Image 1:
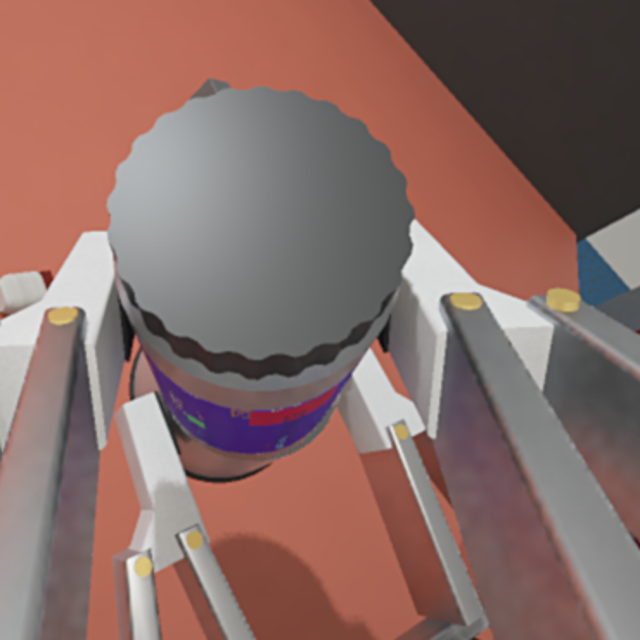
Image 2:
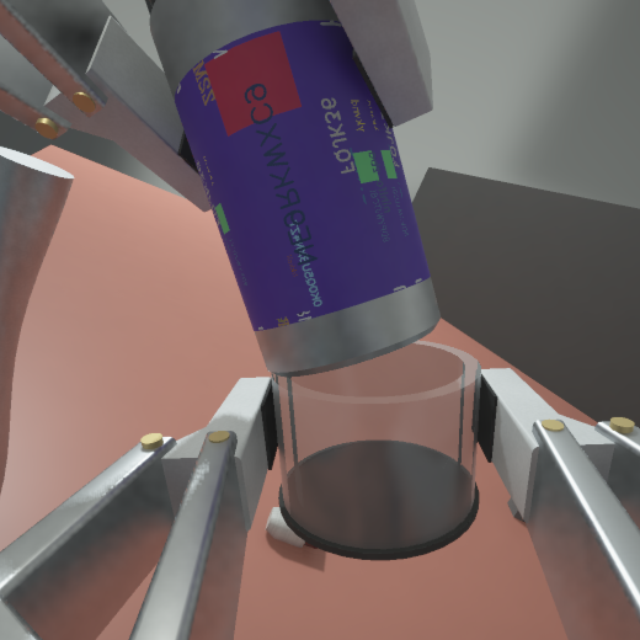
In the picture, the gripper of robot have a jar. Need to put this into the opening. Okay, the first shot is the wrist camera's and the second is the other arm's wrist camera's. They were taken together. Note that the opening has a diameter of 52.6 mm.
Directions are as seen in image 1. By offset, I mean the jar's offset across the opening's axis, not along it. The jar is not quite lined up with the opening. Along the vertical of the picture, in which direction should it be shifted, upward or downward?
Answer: Upward

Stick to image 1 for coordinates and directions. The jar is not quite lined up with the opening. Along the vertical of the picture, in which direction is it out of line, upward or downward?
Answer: Downward

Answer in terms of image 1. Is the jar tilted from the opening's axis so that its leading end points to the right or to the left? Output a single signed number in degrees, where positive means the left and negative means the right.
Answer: -15.5

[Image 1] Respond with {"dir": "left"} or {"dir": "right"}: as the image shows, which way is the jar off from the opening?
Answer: {"dir": "left"}
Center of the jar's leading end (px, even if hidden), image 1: (246, 369)
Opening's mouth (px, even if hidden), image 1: (250, 355)
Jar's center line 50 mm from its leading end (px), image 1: (250, 313)
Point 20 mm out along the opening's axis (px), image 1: (271, 335)
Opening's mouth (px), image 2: (374, 364)
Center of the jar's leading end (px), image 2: (354, 347)
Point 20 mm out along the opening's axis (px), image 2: (373, 297)
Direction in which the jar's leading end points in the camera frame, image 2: [0.29, 0.94, 0.20]
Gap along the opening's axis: 0.66 cm
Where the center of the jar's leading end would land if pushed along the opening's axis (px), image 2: (355, 369)
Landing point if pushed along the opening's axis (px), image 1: (240, 375)
